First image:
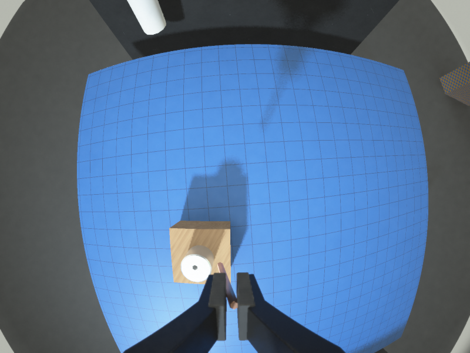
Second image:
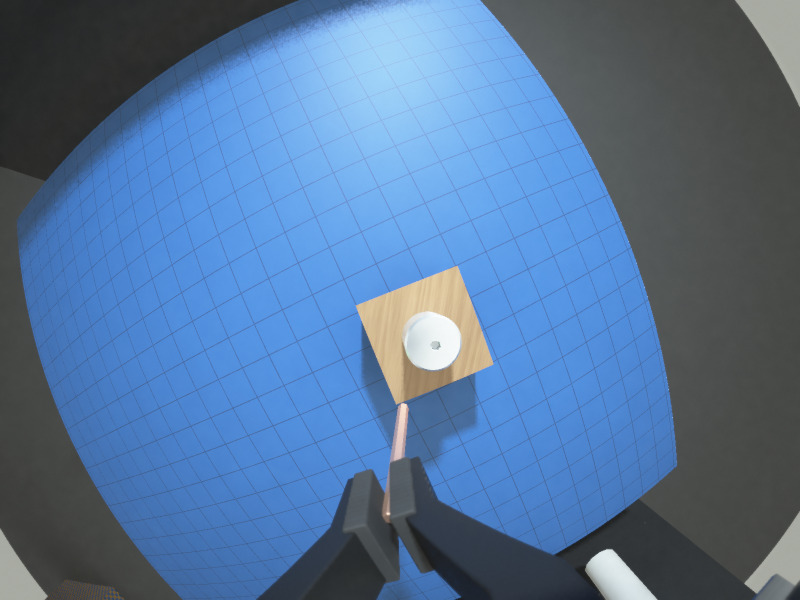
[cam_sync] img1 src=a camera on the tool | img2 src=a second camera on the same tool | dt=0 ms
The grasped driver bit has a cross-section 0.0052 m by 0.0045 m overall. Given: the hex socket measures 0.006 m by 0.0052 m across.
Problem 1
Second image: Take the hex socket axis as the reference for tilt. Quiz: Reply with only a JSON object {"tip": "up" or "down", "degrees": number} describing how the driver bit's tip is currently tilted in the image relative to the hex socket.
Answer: {"tip": "up", "degrees": 8.3}

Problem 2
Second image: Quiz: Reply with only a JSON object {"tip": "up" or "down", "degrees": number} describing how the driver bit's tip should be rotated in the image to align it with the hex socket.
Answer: {"tip": "down", "degrees": 8.3}

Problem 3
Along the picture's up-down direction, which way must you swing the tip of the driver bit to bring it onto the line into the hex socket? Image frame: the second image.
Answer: Downward

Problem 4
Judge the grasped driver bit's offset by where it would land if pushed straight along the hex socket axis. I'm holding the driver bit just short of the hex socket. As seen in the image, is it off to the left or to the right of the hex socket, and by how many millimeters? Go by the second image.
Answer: To the left, 20.1 mm

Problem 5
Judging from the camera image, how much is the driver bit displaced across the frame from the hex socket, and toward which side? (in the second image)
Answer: 20.1 mm toward the left

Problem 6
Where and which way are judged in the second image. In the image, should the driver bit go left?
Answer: No

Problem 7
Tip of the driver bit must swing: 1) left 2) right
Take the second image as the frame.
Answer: 1

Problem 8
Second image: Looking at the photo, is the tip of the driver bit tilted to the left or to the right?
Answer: To the right.

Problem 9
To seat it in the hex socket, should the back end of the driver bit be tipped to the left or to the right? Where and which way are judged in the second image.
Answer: right

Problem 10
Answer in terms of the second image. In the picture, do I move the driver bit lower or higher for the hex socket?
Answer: Move it higher in the picture.
